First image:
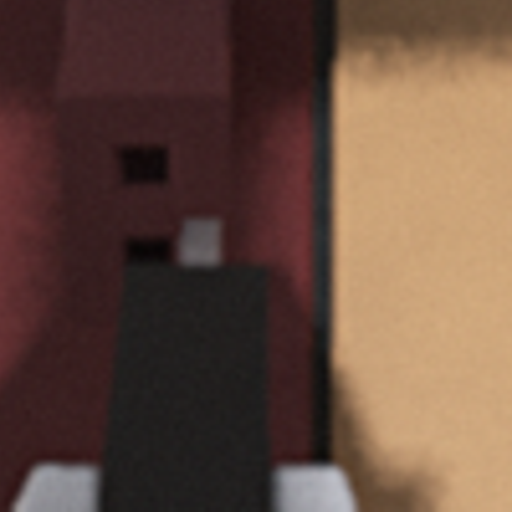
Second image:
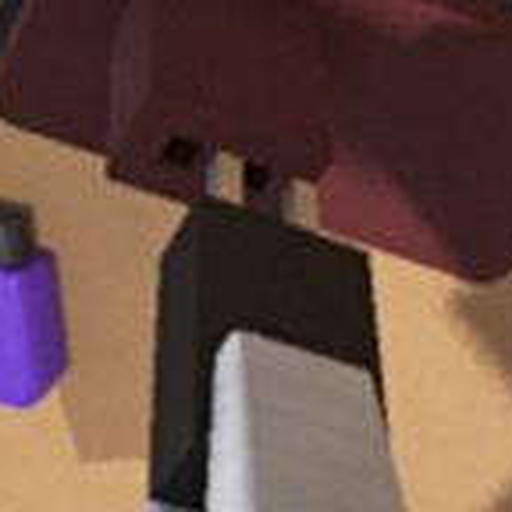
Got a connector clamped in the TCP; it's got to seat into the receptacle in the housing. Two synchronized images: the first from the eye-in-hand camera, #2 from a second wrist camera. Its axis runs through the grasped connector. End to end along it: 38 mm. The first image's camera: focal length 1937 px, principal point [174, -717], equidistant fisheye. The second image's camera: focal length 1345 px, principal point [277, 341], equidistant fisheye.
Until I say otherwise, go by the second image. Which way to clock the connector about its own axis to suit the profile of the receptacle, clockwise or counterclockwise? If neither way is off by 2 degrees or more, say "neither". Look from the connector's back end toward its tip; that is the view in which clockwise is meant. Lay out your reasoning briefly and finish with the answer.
Across its tip, its midline runs from [213, 160] to [310, 195]
Matched to the receptacle, that would run from [213, 160] to [310, 195]
So it's rolled about 0°
Answer: neither
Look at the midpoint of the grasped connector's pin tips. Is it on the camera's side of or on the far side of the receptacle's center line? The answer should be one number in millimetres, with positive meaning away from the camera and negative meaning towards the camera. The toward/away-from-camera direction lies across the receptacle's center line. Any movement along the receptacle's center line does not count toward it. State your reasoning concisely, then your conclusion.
The second image: tip at [262, 177], receptacle at [218, 166]
The first image: tip at [202, 282], receptacle at [147, 215]
Let g be the gap along the axis, d the offset away from the second image's camera, and s the offset to the right in the second image
s ≈ 4.3 mm
In the second image it looks 1.2 mm out along the axis: 0.63 g + 0.78 d - 0.02 s = 1.2
In the first image it looks 4.1 mm across the axis (right is positive): -0.85 d + 0.52 s = 4.1
Solving: g = 4.8 mm, d = -2.2 mm
Answer: -2.2
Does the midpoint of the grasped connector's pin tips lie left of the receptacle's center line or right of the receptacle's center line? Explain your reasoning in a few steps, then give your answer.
Tip at [262, 177], receptacle at [218, 166]
Gap along the axis ≈ 4.8 mm
Pushed straight in, it lands at [260, 147]
Its miss has a component of 42.8 px right
Scale that way ≈ 10.05 px/mm
Offset = 42.8 / 10.05 = 4.3 mm
Answer: Right
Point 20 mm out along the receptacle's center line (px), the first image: [139, 380]
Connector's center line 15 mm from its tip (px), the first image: [197, 406]
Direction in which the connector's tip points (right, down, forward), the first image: [0.04, -0.07, 1.00]
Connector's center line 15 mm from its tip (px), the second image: [265, 287]
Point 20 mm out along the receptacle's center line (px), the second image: [223, 307]
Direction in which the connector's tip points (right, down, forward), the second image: [-0.02, -0.73, 0.68]
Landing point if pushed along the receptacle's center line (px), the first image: [202, 245]
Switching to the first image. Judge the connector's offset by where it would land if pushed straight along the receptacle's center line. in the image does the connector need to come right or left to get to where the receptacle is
left
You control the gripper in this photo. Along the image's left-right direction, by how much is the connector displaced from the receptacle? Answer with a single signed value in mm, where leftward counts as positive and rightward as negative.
-4.0 mm
